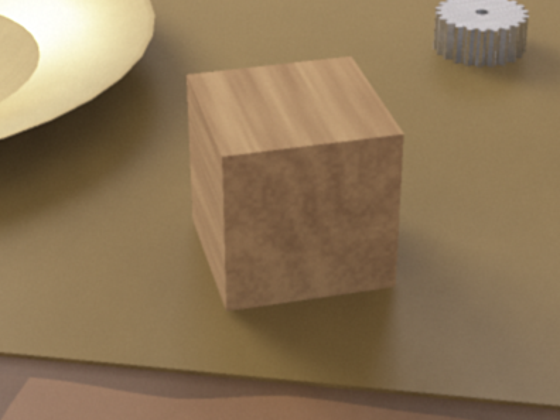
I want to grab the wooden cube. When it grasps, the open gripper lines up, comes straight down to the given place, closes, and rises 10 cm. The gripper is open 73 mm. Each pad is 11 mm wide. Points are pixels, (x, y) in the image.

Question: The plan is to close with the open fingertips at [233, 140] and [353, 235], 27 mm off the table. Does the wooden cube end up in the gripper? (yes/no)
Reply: yes
